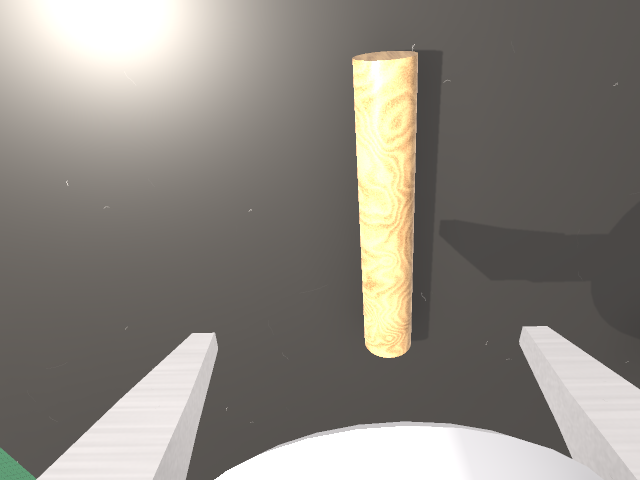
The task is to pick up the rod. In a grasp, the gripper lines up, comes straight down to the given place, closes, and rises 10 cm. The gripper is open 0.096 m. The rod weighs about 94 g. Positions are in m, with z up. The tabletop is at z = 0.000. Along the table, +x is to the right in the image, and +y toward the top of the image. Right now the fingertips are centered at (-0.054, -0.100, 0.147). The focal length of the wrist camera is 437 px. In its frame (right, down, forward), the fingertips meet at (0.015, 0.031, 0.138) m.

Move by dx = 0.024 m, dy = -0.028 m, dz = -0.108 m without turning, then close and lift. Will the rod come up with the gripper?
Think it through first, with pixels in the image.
Open fingertips: (306, 244) and (477, 240)
Their height above the table: 0.039 m
Way in: clear.
Between the pads: nothing. They close 0.006 m short of it.
Answer: No.
